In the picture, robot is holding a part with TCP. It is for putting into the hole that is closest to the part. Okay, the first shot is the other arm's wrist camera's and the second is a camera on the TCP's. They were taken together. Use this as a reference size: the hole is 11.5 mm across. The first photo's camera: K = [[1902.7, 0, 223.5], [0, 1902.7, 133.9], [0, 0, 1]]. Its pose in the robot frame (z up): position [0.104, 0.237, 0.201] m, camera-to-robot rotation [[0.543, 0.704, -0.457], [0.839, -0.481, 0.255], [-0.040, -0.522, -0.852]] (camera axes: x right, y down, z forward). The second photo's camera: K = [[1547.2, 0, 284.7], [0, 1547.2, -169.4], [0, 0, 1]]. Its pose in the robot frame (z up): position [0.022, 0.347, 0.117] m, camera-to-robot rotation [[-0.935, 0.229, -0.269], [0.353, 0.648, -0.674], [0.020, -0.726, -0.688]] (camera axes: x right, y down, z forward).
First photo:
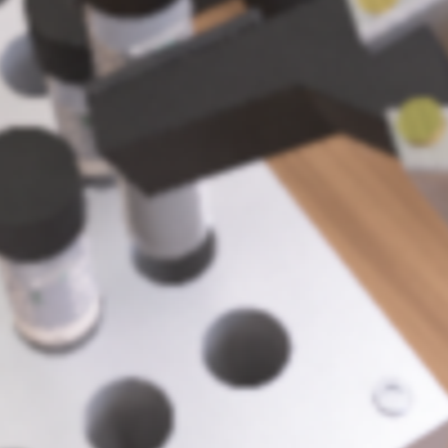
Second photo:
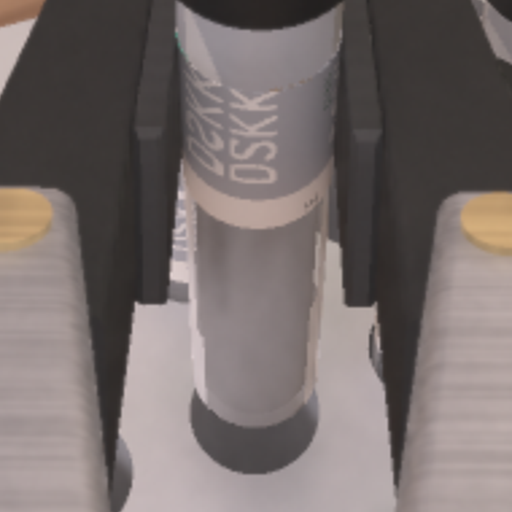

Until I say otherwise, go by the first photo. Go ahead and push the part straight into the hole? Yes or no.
Yes. It's lined up and straight, so push it straight in.
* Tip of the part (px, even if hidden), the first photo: (167, 224)
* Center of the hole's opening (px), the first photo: (173, 247)
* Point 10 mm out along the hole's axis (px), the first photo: (168, 209)
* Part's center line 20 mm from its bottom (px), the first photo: (156, 141)
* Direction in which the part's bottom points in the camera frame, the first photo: [0.04, 0.52, 0.85]
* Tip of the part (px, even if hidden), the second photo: (255, 372)
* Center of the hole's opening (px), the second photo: (254, 410)
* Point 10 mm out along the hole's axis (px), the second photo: (255, 354)
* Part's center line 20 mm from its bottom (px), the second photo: (256, 246)
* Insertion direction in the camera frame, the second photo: [-0.02, 0.73, 0.69]
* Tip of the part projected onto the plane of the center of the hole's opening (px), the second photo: (254, 406)
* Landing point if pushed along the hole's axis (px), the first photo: (170, 247)
